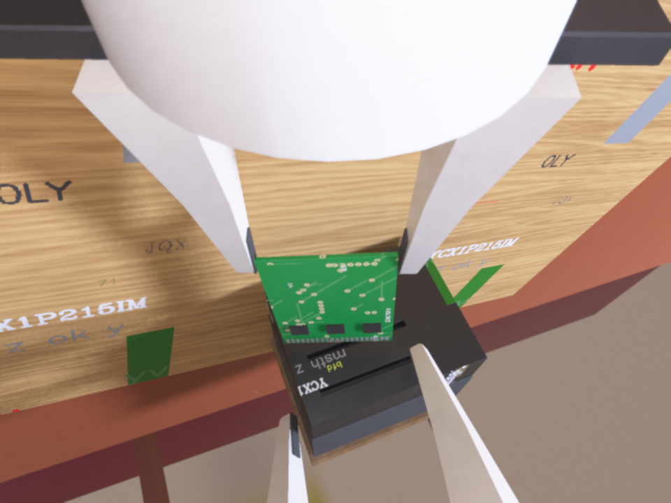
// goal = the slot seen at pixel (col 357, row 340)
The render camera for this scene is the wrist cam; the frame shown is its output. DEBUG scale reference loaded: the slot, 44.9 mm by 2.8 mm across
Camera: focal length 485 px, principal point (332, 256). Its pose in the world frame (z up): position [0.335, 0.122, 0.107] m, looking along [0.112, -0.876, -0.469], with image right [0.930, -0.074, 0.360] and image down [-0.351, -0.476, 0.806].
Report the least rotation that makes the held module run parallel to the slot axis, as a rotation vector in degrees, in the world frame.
[5, 0, -3]
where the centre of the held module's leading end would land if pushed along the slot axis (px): (337, 347)

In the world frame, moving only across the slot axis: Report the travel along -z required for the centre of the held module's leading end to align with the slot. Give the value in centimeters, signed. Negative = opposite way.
-0.01

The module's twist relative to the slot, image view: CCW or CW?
CW
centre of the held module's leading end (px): (337, 340)
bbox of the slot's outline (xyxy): [306, 319, 406, 361]
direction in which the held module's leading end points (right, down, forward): [0.07, 0.55, 0.83]

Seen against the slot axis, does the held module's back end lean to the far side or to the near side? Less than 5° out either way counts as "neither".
neither

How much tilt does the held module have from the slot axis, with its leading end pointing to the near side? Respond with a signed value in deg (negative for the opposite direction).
3

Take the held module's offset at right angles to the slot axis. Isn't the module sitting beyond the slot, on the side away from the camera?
No

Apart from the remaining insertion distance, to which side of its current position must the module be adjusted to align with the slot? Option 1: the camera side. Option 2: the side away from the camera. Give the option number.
2

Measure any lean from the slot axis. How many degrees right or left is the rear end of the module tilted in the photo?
5° left.

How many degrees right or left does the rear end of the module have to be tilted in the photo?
5° right.

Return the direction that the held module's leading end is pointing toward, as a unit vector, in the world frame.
[-0.04, -1.00, 0.08]

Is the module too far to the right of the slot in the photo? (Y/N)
N

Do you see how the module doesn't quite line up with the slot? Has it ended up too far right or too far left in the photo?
It's ended up too far left.
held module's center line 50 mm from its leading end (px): (328, 277)
